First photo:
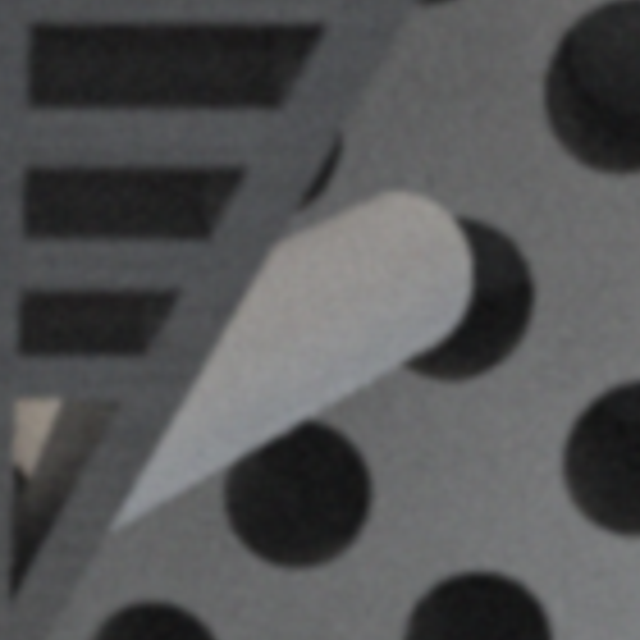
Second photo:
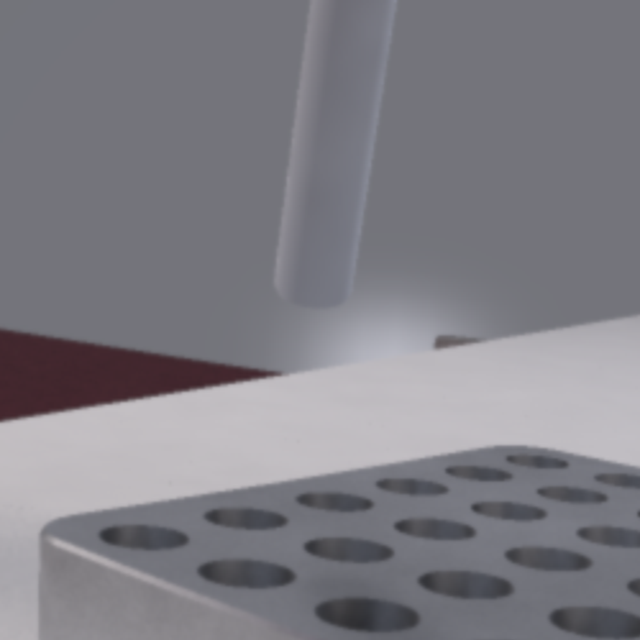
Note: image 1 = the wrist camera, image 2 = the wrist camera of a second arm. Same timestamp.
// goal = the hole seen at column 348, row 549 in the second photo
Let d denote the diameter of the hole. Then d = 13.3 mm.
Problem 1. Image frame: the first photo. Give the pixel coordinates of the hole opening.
[454, 300]
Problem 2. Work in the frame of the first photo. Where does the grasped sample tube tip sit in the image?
[406, 269]
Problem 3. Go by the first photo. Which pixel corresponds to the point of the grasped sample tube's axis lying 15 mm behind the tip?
[310, 321]
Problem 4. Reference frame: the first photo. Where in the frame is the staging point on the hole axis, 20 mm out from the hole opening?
[433, 343]
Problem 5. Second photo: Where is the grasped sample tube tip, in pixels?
[311, 292]
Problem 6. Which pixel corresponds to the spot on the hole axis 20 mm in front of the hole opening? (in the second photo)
[359, 414]
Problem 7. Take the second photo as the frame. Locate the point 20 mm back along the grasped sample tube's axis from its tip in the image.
[330, 158]
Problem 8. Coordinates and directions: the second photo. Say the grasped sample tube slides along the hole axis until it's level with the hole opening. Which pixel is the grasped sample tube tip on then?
[293, 546]
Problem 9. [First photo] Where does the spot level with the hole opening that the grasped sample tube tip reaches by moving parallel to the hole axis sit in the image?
[450, 199]
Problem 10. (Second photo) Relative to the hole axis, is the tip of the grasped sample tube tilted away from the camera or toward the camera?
Away
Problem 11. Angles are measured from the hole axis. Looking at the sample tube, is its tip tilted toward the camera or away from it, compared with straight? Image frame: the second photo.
away
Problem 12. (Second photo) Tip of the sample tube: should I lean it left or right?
Right.
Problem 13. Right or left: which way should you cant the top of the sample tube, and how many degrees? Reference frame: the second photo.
Left, 4 degrees
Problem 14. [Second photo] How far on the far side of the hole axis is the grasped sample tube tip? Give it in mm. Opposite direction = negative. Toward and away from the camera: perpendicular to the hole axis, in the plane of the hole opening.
-0.4
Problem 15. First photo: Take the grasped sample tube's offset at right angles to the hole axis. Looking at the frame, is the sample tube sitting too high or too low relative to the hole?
Too high
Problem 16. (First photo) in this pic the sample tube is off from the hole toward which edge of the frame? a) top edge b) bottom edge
a
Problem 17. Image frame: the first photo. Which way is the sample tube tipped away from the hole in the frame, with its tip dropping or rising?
rising
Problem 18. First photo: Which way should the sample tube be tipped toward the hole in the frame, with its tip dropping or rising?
dropping
